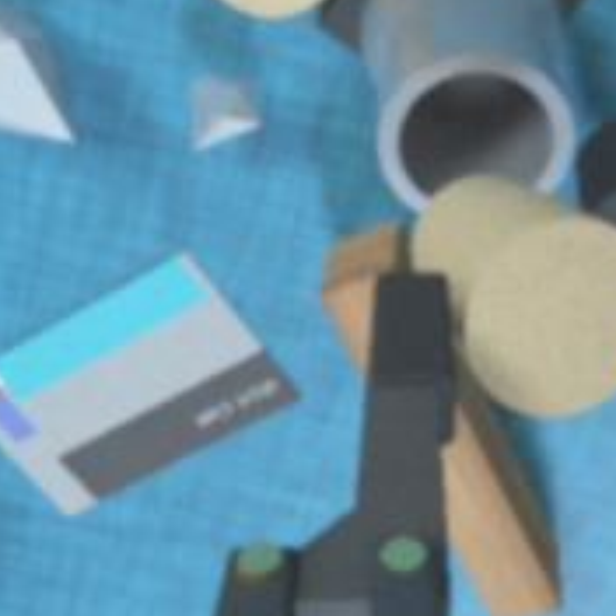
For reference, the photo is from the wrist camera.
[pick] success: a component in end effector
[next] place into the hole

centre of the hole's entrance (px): (476, 143)
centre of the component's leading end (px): (479, 243)
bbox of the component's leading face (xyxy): [412, 175, 544, 308]
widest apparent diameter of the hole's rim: 158 px
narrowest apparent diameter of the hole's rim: 138 px
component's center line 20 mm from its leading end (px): (520, 280)
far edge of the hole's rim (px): (484, 210)
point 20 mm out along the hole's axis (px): (483, 198)
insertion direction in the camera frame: [-0.03, -0.50, 0.86]
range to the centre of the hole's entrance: 22.5 cm
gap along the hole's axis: 21 mm
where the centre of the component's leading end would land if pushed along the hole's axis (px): (471, 182)
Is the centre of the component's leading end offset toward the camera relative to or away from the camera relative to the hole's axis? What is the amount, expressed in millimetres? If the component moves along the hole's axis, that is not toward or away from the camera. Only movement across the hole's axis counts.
8 mm away
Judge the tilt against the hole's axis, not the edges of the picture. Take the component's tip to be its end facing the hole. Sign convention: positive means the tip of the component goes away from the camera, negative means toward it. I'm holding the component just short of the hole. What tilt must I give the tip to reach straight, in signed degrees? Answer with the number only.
-13
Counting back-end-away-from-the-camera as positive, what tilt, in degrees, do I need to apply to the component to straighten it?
13 degrees
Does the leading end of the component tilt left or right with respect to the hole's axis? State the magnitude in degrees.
17° left
